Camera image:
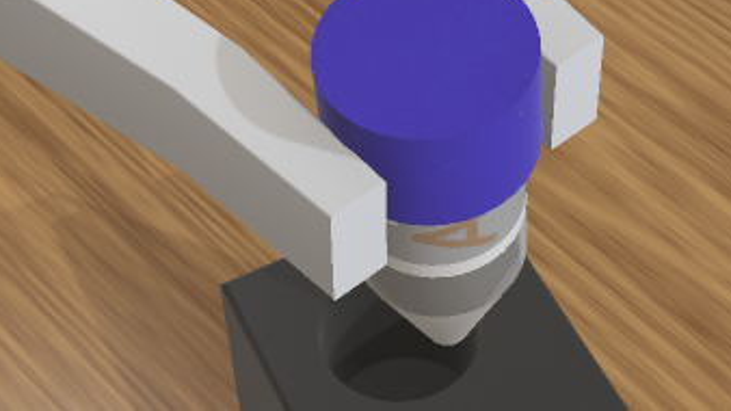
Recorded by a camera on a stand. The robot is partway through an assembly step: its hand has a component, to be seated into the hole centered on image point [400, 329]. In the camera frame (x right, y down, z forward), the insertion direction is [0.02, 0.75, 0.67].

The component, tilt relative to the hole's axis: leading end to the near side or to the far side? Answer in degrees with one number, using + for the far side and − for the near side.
1
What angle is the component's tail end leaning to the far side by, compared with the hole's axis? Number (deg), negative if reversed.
-1
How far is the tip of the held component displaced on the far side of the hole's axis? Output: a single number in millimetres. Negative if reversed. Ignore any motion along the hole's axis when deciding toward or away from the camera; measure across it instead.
-11
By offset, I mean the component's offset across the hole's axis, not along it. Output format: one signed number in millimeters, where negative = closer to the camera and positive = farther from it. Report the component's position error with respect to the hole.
-11
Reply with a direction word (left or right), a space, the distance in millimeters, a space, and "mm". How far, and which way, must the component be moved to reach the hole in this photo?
left 6 mm
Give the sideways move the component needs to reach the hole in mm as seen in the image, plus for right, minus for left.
-6 mm
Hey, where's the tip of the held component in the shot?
(447, 327)
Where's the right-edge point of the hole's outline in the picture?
(481, 326)
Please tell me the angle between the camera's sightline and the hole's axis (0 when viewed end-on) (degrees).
34°
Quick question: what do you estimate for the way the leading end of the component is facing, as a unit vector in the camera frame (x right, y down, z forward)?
[0.05, 0.73, 0.68]
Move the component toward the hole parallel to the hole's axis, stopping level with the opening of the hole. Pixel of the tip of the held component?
(449, 403)
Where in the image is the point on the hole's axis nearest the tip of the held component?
(395, 252)
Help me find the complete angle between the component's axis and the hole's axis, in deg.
2°
